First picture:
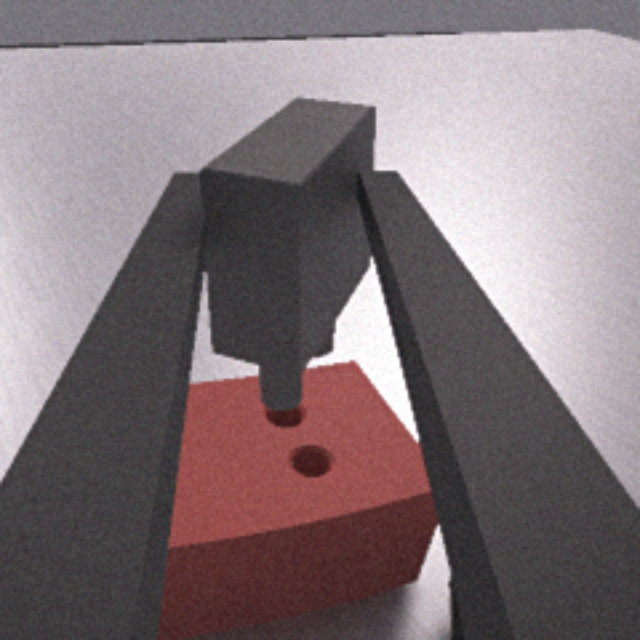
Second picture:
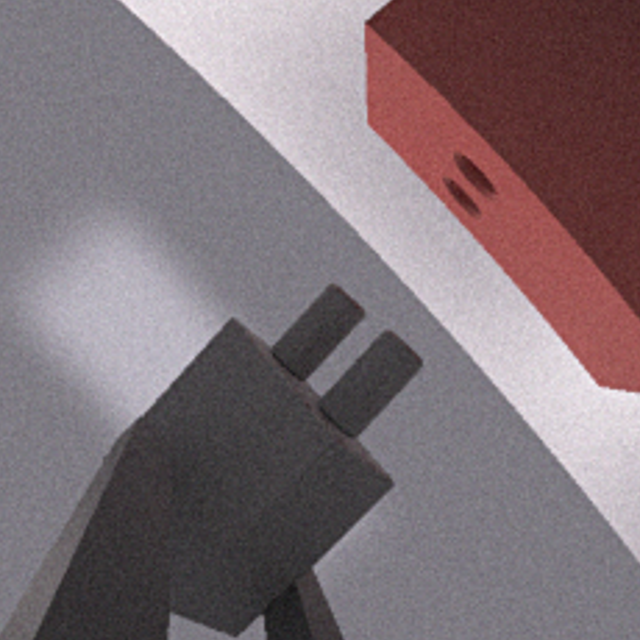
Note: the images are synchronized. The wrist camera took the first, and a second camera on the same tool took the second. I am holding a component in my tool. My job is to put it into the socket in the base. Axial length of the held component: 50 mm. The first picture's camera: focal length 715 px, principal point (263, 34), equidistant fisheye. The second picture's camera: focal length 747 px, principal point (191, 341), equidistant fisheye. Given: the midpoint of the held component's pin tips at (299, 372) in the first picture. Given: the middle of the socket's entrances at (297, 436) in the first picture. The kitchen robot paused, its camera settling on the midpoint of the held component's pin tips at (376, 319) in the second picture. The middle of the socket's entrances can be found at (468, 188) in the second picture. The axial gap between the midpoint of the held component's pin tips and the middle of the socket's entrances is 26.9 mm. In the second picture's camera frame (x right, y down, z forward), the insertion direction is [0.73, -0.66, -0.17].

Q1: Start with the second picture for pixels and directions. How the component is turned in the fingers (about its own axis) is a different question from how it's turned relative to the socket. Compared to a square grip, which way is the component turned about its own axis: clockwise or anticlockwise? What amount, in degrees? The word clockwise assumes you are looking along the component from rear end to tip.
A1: clockwise, 25°

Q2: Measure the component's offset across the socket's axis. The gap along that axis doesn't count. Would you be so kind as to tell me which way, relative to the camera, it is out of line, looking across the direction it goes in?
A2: Toward the camera

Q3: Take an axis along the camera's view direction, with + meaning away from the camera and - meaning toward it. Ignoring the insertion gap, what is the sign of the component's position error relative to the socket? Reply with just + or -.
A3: -

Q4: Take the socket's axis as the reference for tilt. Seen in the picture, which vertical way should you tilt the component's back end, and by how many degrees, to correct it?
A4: Up, 6°

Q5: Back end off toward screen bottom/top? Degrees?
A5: Toward screen bottom, 6°

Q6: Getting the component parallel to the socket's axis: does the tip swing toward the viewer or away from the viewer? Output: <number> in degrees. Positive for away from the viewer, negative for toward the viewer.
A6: 0

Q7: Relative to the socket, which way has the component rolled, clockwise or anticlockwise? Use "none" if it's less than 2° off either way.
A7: clockwise

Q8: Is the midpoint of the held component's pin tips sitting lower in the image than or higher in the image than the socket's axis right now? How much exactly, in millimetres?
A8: lower, 5.6 mm
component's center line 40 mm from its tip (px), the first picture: (298, 188)
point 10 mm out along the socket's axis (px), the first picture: (302, 404)
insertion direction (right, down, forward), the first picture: [-0.08, 0.98, 0.19]
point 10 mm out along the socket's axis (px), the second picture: (426, 227)
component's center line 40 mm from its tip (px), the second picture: (203, 504)
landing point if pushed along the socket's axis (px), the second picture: (502, 205)
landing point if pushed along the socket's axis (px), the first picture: (286, 467)
